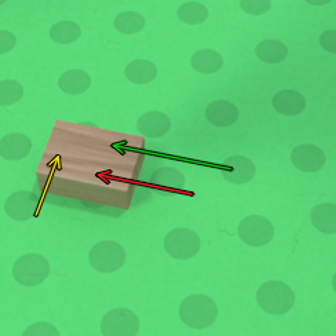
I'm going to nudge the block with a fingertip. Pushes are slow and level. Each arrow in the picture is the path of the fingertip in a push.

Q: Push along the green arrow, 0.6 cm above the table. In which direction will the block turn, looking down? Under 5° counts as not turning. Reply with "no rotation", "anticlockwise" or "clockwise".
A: anticlockwise
